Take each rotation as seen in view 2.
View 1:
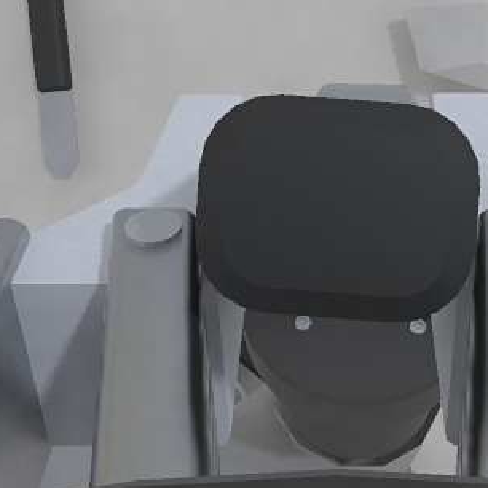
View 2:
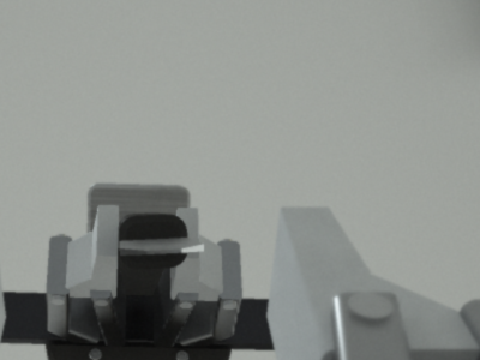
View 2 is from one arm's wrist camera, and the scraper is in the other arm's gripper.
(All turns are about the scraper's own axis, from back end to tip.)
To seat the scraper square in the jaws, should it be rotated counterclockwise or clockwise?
clockwise
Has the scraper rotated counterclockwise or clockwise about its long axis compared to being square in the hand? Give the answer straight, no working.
counterclockwise
